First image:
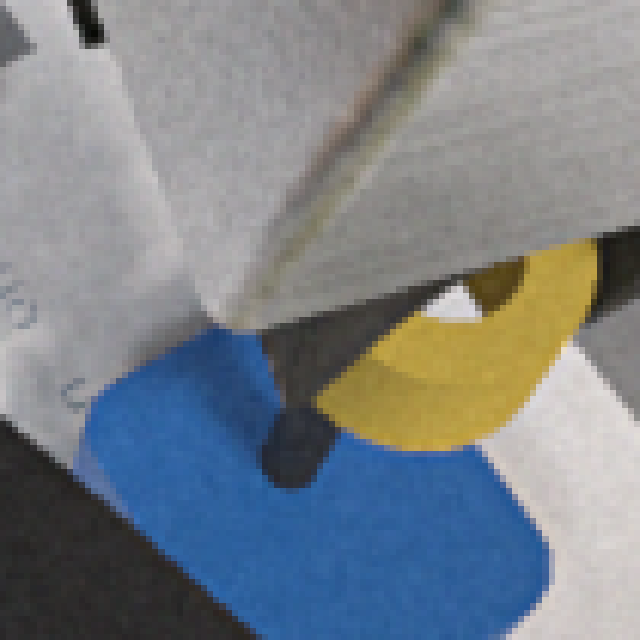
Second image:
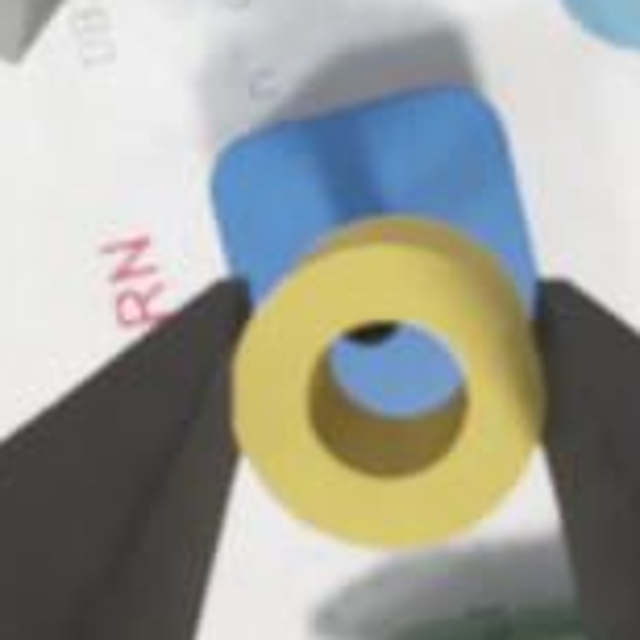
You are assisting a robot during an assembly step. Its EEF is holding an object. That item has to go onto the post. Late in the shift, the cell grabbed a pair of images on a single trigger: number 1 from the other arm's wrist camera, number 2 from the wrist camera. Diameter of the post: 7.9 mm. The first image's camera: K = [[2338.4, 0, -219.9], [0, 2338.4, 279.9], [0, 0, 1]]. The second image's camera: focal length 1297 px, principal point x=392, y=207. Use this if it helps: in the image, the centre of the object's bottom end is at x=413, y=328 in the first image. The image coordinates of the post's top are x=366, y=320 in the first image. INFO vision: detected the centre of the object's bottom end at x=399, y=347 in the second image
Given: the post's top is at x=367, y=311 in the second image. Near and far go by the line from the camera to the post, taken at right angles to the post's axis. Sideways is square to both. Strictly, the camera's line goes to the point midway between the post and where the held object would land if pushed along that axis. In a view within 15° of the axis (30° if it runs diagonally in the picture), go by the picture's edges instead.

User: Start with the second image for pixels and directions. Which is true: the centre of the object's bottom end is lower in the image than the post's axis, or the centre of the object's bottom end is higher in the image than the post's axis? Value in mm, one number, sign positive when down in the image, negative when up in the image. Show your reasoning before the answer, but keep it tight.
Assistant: Leading end at x=399, y=347, post at x=367, y=311
Gap along the axis ≈ 2.9 mm
Pushed straight on, it lands at x=398, y=341
Its miss has a component of 30.2 px down in the image
Scale that way ≈ 8.92 px/mm
Offset = 30.2 / 8.92 = 3.4 mm
So: 3.4
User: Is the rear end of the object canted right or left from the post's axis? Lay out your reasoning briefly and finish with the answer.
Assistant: Leading end at x=399, y=347
20 mm back along its center line: x=387, y=397
If it were straight, that would be at x=400, y=394
The difference has a component of 12.7 px left
At about 10.76 px/mm, that's 12.7 / 10.76 = 1.2 mm
Its rear end leans asin(1.2 / 20) = 3° that way, so its leading end points right
So: Left
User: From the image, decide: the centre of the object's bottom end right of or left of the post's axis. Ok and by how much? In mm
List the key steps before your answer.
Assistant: Leading end at x=399, y=347, post at x=367, y=311
Gap along the axis ≈ 2.9 mm
Pushed straight on, it lands at x=398, y=341
Its miss has a component of 31.3 px right
Scale that way ≈ 9.06 px/mm
Offset = 31.3 / 9.06 = 3.5 mm
So: 3.5 mm right
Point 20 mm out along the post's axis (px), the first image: x=408, y=243
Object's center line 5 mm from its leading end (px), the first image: x=421, y=311
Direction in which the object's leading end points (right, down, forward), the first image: [0.06, 0.39, 0.92]
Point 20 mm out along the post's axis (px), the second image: x=363, y=351
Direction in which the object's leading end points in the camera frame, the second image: [0.06, -0.12, 0.99]
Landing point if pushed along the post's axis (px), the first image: x=406, y=338
